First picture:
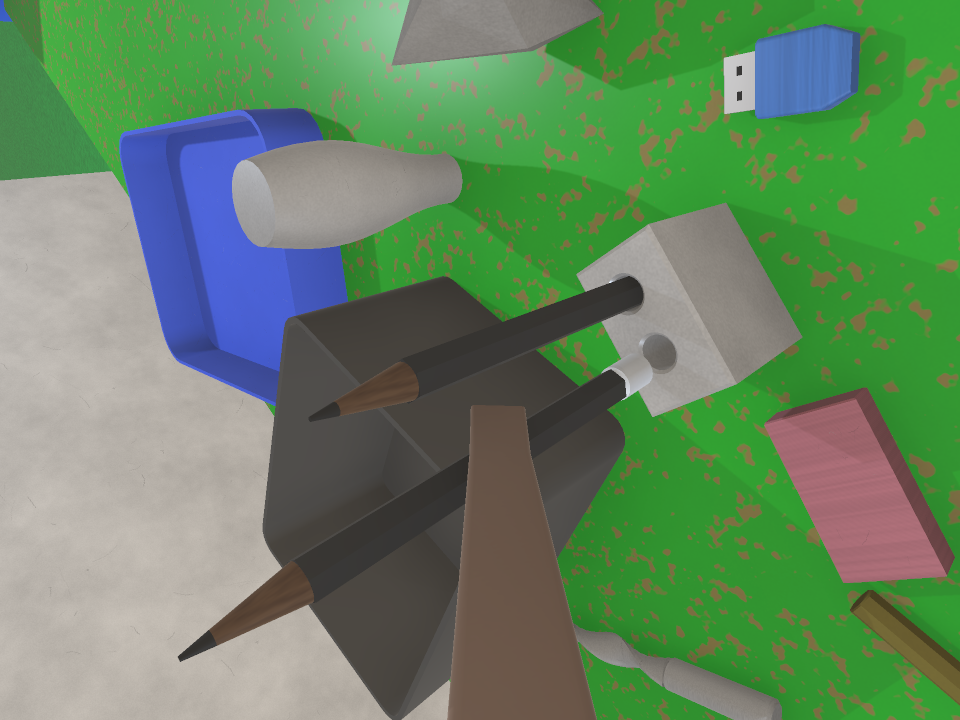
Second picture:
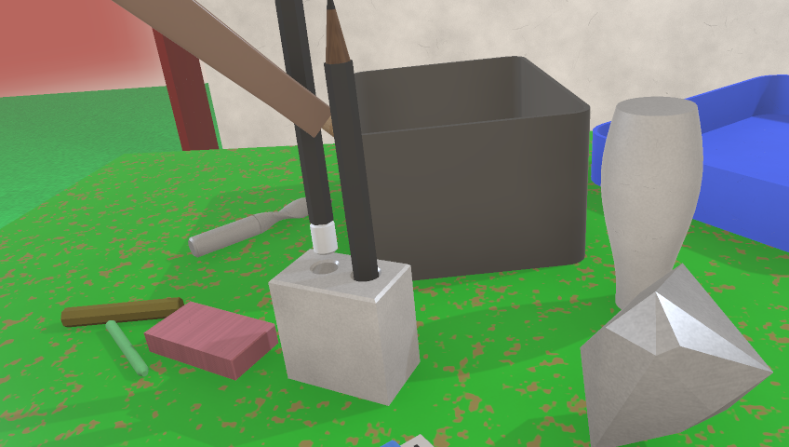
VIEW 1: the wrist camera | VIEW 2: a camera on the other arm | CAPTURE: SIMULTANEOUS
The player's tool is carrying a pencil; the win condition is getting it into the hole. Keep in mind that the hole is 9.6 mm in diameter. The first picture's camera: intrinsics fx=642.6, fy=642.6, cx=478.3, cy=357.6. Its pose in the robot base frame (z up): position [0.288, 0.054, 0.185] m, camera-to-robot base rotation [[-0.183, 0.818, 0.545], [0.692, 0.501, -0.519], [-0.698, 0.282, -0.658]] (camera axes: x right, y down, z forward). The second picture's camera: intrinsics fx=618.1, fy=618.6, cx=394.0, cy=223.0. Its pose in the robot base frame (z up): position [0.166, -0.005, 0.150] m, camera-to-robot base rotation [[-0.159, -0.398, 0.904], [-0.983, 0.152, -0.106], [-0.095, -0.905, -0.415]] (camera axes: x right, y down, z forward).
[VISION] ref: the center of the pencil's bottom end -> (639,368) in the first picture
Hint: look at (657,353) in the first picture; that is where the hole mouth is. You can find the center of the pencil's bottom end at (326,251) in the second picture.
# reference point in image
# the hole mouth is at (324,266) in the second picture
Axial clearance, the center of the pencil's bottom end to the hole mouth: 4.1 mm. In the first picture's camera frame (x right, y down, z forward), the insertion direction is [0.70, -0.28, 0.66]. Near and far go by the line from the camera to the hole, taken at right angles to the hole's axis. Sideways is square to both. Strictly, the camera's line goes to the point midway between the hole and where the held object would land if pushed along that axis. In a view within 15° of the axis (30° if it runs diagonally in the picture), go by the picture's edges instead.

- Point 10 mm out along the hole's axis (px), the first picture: (636,364)
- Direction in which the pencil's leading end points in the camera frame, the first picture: [0.72, -0.35, 0.61]
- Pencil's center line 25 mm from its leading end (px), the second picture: (316,186)
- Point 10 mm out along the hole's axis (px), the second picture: (321,242)
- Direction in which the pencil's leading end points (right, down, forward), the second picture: [0.10, 0.94, 0.34]
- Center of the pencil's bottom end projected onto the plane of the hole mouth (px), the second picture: (327,261)
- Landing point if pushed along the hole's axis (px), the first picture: (648,363)
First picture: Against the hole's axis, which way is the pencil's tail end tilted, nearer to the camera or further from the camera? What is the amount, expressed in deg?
4° further
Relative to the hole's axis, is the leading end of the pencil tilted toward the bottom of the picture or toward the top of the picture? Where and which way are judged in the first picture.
Up
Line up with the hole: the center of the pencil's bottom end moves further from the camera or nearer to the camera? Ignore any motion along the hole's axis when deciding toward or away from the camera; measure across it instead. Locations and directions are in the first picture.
Nearer
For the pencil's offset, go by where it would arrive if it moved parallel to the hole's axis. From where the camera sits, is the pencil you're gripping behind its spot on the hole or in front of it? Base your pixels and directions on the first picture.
Behind
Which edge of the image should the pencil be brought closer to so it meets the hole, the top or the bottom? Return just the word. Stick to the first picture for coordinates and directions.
top
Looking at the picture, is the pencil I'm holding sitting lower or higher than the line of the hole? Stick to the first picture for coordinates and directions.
lower
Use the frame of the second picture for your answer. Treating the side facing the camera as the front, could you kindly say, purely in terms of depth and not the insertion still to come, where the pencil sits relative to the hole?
Behind it
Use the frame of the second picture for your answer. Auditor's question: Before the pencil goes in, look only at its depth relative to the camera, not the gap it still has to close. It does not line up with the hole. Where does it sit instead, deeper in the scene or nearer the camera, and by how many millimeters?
Deeper in the scene, 4 mm
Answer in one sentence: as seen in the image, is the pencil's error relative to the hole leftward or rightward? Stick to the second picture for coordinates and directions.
Its error is rightward.
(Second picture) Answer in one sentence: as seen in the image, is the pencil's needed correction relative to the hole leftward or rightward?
Its needed correction is leftward.
